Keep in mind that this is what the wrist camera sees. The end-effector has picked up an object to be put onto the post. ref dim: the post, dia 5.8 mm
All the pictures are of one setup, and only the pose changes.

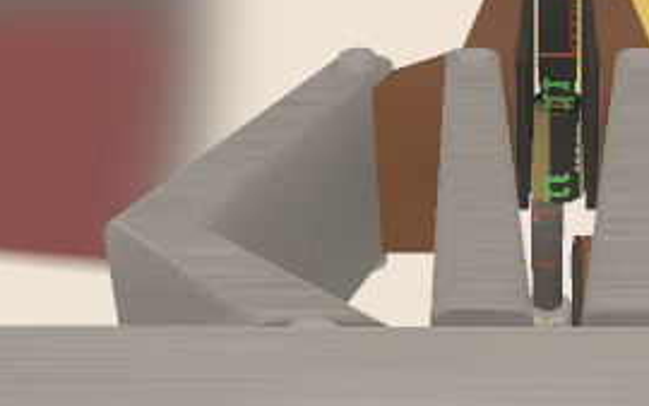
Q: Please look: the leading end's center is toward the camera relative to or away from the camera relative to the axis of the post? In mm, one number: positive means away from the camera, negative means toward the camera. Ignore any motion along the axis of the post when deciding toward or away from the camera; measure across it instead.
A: -1
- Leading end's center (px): (557, 190)
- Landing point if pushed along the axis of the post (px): (557, 197)
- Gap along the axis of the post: 2 mm

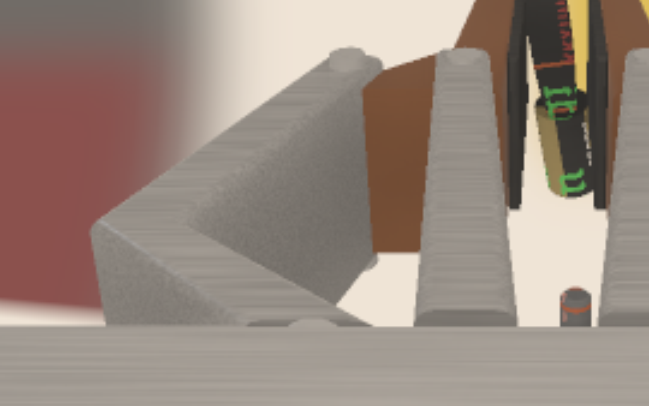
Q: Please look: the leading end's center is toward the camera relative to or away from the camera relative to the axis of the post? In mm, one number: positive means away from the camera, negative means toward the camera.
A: 6
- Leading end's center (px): (574, 181)
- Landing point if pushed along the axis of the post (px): (574, 275)
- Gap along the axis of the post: 20 mm

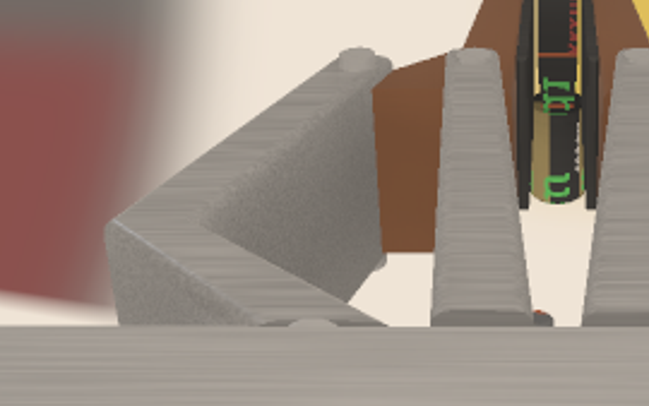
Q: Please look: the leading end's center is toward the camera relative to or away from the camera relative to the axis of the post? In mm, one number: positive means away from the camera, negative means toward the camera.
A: 3
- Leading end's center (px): (557, 190)
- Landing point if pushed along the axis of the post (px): (548, 309)
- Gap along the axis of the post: 24 mm

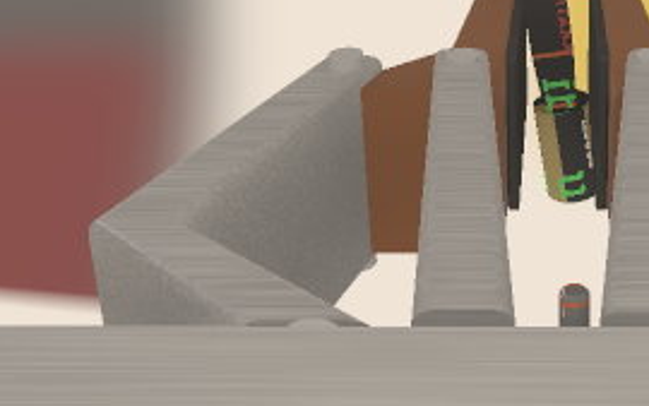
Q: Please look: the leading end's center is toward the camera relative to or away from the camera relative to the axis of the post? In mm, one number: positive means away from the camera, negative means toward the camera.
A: -2
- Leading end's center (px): (574, 188)
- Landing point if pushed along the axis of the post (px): (574, 296)
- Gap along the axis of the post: 22 mm

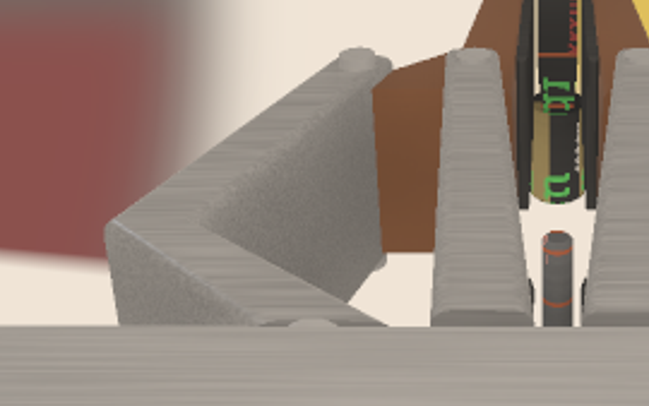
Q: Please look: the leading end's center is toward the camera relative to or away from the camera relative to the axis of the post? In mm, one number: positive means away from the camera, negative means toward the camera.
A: 0
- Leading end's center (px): (557, 190)
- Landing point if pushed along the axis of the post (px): (557, 236)
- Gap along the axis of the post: 10 mm

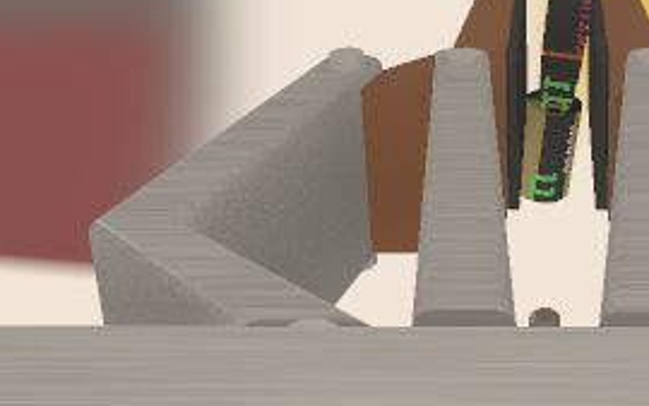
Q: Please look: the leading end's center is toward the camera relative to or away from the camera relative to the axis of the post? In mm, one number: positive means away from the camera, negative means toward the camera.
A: 2
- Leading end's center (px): (540, 188)
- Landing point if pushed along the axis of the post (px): (543, 305)
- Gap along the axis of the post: 25 mm

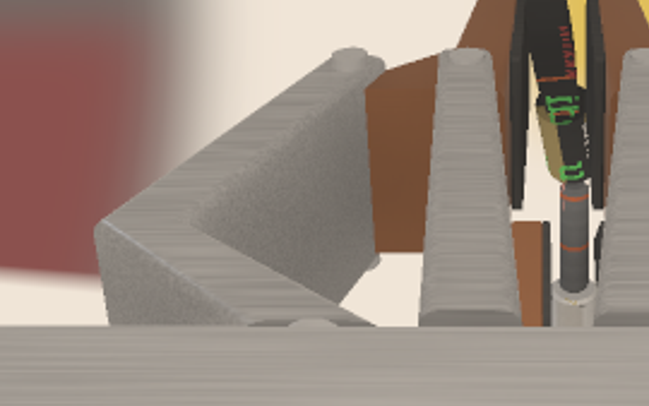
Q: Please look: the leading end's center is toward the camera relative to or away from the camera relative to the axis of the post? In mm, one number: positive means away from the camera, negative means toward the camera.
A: -1
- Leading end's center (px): (573, 163)
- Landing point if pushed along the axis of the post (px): (573, 187)
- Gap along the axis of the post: 5 mm

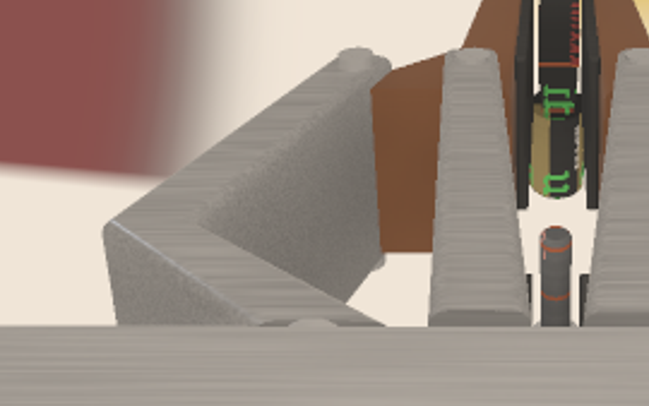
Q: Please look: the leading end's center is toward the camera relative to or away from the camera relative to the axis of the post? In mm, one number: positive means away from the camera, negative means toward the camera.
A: 5
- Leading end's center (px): (556, 182)
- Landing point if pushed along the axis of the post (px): (556, 214)
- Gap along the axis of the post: 7 mm
